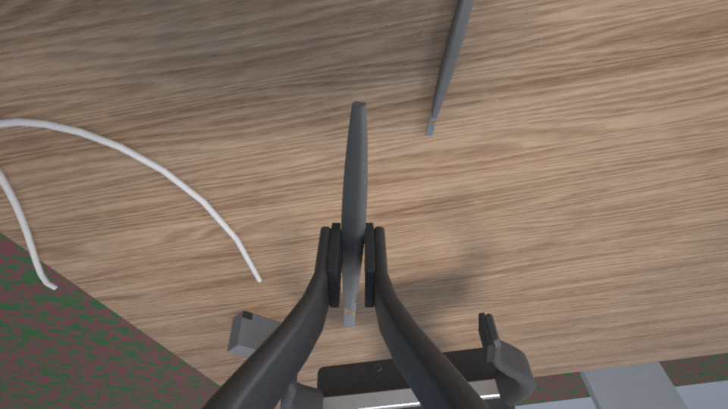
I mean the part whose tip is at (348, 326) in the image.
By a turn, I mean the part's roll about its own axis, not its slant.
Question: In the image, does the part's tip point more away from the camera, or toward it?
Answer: Away

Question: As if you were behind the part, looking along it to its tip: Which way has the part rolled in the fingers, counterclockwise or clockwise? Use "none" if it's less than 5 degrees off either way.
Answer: Clockwise
